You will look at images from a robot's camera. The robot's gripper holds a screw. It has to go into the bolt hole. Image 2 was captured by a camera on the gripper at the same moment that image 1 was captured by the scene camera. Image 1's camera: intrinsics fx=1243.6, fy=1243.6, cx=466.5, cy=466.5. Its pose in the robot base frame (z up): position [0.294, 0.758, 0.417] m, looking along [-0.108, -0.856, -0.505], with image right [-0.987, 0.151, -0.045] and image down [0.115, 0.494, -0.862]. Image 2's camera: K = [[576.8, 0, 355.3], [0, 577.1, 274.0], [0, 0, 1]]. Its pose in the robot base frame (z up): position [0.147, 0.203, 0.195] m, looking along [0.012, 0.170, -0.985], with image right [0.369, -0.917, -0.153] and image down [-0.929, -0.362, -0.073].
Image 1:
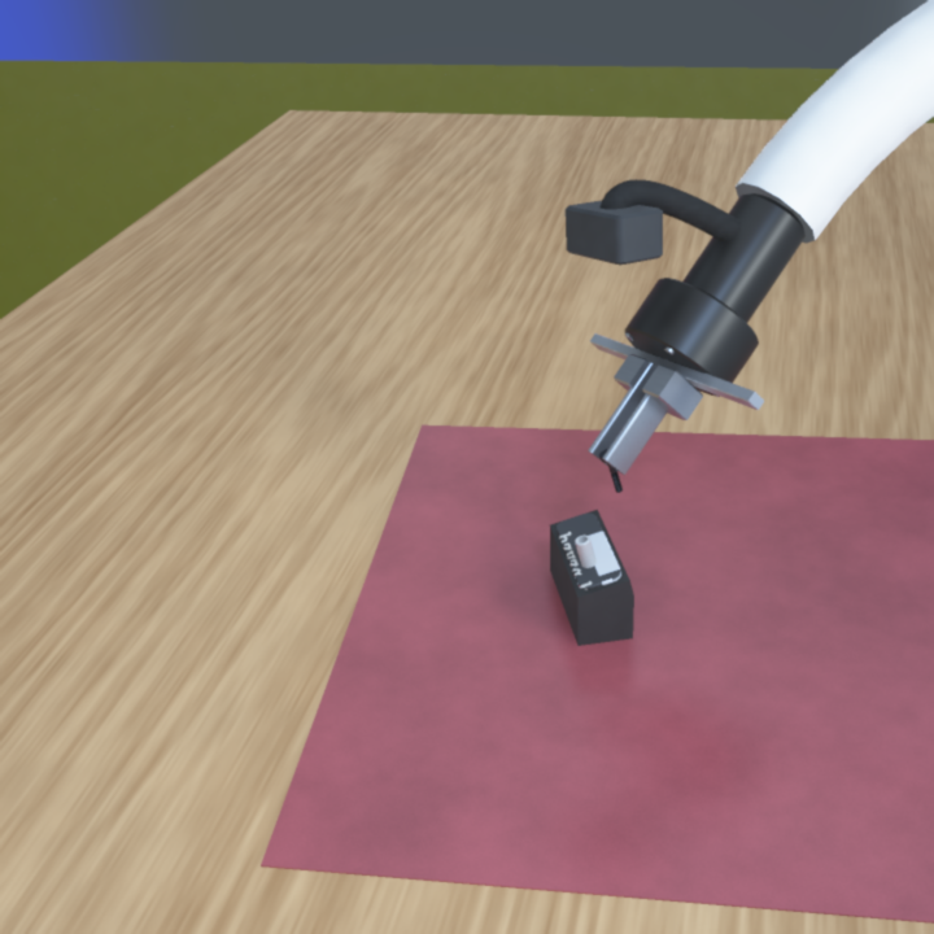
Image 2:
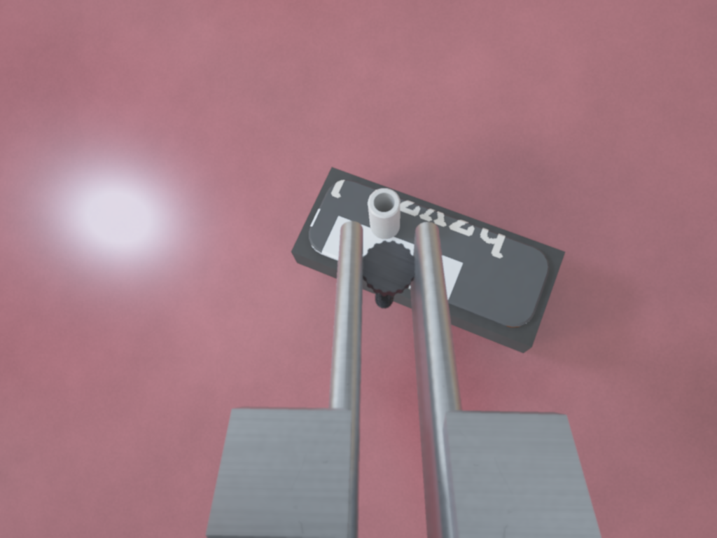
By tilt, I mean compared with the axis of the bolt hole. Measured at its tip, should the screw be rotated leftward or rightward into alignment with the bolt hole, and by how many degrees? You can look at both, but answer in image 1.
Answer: Leftward, 1.6°
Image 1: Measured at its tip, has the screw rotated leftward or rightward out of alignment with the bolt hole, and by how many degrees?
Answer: Rightward, 1.6°
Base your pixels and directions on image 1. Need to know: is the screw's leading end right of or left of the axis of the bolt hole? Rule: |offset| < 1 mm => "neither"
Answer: Right
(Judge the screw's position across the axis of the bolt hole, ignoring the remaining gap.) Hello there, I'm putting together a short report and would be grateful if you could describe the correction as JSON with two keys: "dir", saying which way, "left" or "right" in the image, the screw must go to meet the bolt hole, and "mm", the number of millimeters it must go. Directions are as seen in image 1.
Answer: {"dir": "left", "mm": 25}
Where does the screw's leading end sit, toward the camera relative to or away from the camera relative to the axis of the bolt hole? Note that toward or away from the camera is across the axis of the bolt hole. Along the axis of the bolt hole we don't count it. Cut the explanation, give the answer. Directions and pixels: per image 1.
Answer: Away
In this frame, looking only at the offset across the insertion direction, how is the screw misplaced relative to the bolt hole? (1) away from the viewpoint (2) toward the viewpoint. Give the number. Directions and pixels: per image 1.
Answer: 1
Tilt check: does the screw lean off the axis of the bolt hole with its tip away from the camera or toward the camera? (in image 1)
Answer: Toward
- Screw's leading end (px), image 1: (619, 490)
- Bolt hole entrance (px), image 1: (582, 539)
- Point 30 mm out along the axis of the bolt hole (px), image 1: (569, 493)
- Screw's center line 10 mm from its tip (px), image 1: (614, 475)
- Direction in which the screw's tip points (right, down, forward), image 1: [0.30, 0.83, 0.47]
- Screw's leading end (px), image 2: (384, 299)
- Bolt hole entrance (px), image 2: (384, 202)
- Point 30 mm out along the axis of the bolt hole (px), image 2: (381, 142)
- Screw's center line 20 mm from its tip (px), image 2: (388, 272)
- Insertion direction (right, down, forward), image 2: [0.06, 0.29, 0.96]
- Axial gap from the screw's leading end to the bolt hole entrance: 14 mm
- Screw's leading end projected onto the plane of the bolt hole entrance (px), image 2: (385, 314)
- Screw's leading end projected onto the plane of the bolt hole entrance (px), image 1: (625, 512)
